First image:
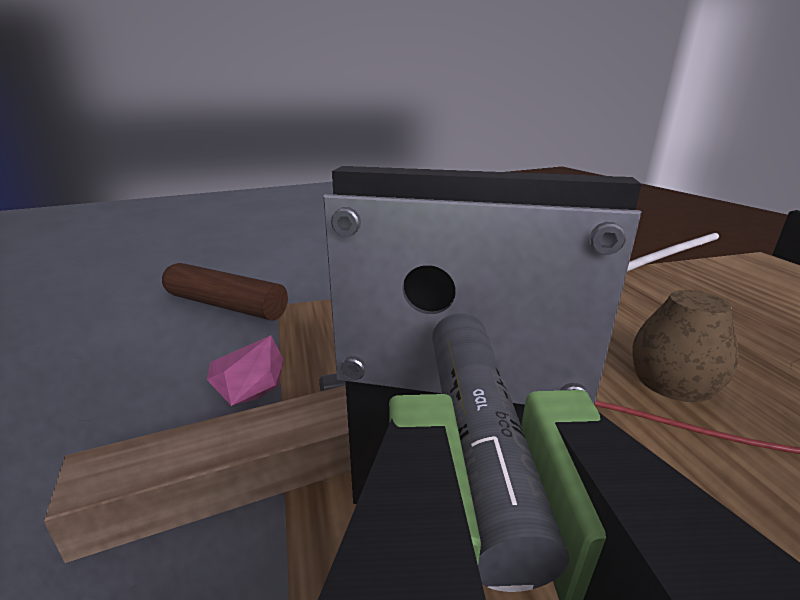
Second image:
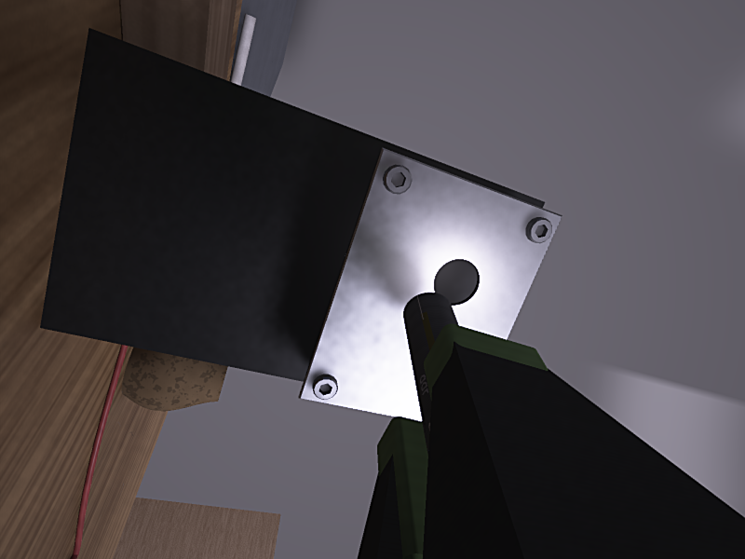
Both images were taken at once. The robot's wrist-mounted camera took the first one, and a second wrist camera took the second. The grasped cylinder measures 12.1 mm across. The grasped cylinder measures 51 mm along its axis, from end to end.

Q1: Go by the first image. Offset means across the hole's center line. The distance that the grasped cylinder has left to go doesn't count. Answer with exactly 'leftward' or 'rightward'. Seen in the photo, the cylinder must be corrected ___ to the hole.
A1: leftward
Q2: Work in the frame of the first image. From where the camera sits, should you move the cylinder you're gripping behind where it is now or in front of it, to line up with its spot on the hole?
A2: In front
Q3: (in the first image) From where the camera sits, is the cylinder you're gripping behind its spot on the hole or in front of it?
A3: Behind
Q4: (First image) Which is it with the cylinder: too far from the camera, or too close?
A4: Too far from the camera, 5.8 mm.
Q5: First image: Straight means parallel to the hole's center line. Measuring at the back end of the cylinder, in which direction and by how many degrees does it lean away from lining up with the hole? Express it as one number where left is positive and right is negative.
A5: -15°
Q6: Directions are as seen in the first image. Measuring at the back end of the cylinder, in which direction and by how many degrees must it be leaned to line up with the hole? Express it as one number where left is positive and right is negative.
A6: +15°
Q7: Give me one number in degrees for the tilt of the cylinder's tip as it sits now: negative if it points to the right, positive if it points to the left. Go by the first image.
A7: +15°
